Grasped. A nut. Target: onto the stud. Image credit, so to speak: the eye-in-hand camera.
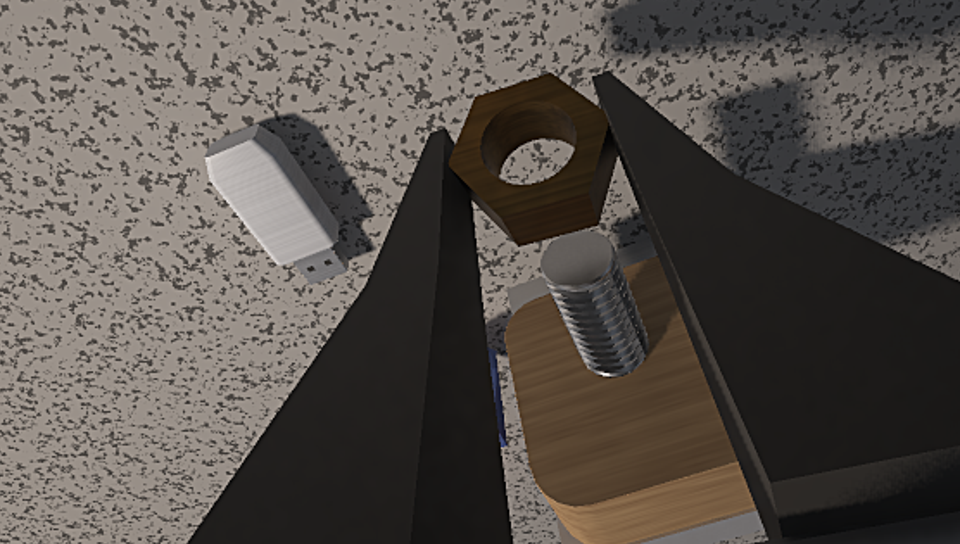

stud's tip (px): (576, 257)
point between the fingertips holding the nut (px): (526, 126)
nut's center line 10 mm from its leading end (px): (531, 151)
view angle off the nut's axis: 29.7°
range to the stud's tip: 12.8 cm
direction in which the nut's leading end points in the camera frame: [0.32, 0.51, 0.80]
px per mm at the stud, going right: 5.0
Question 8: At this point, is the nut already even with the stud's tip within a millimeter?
no
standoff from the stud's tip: 18.5 mm
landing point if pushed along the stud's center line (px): (569, 241)
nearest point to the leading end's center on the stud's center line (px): (548, 191)
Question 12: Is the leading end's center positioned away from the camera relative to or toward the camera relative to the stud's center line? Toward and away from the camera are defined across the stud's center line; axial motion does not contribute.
away
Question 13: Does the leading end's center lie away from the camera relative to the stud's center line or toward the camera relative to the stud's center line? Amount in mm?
away, 4.6 mm
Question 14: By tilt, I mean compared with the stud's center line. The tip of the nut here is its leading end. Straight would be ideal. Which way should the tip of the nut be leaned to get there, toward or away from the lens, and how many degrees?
Toward the lens, 22.2°
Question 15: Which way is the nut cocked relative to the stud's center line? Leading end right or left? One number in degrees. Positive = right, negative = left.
0.0
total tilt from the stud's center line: 22.2°
